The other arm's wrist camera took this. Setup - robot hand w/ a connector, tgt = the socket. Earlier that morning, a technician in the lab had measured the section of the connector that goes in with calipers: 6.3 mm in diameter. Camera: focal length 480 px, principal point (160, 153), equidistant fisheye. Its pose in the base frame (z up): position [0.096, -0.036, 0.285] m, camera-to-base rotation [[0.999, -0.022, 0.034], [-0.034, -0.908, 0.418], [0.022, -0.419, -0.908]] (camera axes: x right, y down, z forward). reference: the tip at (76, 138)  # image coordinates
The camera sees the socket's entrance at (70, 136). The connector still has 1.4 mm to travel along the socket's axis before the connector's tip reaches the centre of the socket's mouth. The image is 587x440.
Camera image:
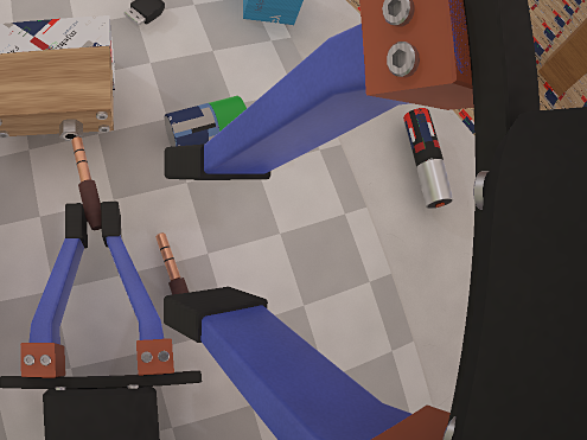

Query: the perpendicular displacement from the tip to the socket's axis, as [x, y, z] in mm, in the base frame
[-3.3, -0.1, 0.5]

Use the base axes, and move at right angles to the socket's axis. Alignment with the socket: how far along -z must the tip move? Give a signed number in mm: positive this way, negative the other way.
-0.5

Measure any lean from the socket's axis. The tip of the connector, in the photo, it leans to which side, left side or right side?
left

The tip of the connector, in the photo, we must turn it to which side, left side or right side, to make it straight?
right

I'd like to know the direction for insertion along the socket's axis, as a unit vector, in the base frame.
[-0.03, 1.00, 0.00]

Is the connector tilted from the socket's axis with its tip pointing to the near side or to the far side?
Far side

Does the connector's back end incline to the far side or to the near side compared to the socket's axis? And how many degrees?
4.9° to the near side

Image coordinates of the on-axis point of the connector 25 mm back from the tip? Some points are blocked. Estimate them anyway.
(84, 176)

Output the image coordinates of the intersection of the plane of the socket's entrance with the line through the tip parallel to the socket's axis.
(76, 136)
